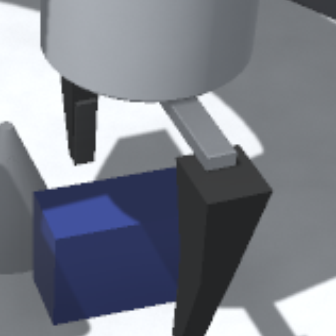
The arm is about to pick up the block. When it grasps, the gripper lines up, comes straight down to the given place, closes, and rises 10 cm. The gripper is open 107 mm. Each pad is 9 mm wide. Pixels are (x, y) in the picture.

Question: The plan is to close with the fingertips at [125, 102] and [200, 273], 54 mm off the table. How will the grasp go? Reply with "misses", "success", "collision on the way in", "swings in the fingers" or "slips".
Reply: misses
